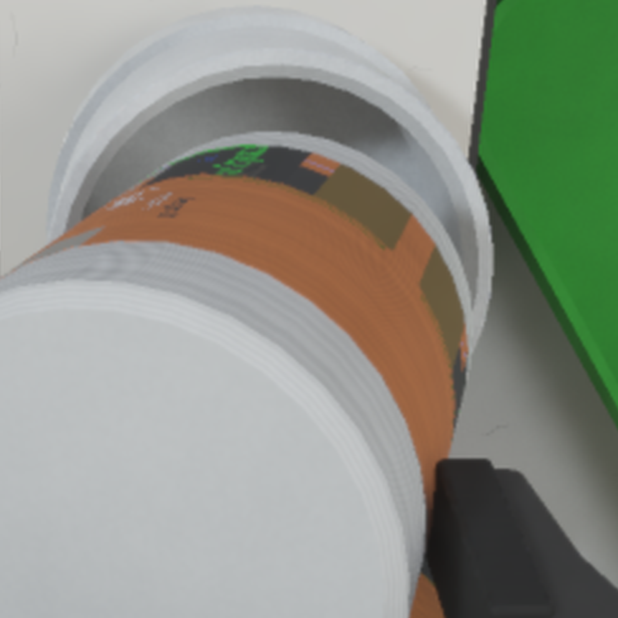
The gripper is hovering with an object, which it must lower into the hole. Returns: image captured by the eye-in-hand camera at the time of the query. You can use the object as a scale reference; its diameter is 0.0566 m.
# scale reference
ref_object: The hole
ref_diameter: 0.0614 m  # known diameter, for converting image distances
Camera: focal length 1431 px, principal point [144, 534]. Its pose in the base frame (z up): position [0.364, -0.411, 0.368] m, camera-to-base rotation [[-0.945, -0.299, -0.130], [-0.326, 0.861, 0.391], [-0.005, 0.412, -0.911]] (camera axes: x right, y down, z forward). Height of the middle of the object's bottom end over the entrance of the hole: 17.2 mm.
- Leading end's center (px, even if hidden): [275, 328]
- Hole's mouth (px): [268, 283]
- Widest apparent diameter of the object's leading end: 360 px
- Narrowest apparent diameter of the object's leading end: 343 px
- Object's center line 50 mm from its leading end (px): [192, 450]
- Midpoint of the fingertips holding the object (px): [144, 507]
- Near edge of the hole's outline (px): [212, 88]
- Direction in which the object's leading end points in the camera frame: [0.27, -0.41, 0.87]
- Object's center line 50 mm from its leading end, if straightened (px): [310, 452]
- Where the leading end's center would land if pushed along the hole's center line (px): [267, 297]
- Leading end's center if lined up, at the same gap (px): [276, 313]
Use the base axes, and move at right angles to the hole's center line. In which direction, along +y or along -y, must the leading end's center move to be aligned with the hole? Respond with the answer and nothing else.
-y
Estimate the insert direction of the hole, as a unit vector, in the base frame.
[0.00, 0.00, -1.00]
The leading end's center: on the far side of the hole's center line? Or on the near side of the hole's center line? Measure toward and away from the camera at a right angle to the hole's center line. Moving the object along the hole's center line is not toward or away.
Far side
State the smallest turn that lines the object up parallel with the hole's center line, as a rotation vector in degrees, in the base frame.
[6, -14, 0]
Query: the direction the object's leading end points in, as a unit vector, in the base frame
[-0.25, -0.10, -0.96]
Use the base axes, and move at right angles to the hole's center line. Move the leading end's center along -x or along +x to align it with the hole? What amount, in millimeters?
+x, 1 mm
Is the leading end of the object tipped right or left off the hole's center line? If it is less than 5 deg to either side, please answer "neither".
Right
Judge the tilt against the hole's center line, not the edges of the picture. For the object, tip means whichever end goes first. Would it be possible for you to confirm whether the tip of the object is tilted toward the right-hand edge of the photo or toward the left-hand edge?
It is tilted toward the right-hand edge.
